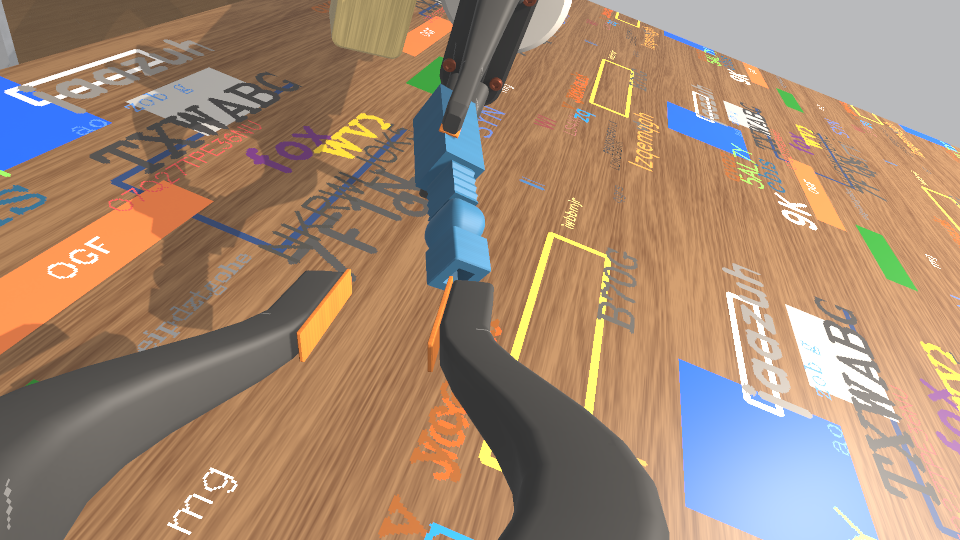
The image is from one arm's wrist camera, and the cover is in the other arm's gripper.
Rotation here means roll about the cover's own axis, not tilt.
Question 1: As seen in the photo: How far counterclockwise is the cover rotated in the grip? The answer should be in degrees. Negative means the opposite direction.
-19.5

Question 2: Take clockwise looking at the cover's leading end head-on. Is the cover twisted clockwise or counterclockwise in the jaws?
clockwise
